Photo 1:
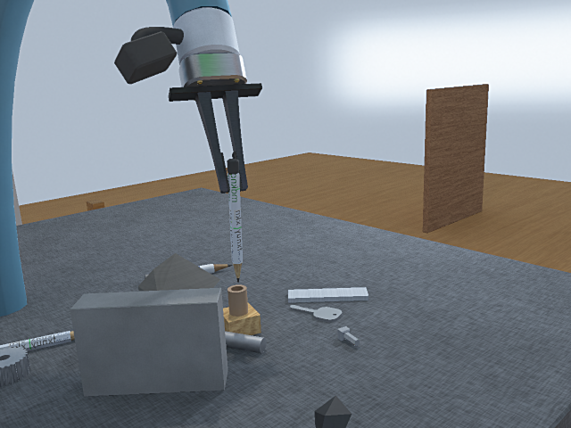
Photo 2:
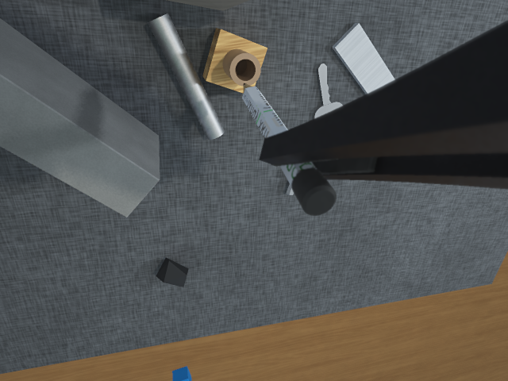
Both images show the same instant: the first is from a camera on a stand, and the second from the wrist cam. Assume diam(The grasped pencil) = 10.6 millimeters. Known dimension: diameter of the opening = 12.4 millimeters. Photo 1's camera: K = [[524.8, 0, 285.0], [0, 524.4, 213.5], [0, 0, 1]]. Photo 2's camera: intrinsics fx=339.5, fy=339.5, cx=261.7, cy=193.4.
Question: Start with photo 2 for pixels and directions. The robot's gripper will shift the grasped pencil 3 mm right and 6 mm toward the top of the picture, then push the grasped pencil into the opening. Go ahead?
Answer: No. Swing the grasped pencil's back end 2° right and 5° toward the top of the picture, pivoting on its leading end. Then make that move, and slide it straight in.
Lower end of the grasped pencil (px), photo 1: [238, 282]
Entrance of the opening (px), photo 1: [237, 288]
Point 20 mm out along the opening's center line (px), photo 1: [235, 269]
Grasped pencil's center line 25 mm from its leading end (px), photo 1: [237, 258]
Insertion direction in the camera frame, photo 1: [0.04, 0.96, 0.26]
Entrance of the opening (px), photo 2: [245, 70]
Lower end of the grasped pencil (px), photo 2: [244, 84]
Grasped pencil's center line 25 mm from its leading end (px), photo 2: [253, 97]
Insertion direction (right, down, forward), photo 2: [-0.27, -0.46, 0.85]
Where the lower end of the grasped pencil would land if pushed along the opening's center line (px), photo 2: [240, 81]
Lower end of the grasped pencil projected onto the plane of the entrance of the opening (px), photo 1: [238, 291]
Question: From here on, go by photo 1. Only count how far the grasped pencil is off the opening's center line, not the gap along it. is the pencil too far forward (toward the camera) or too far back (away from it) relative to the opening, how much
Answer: too far forward, 7 mm
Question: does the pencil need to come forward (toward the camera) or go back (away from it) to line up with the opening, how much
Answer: back, 7 mm
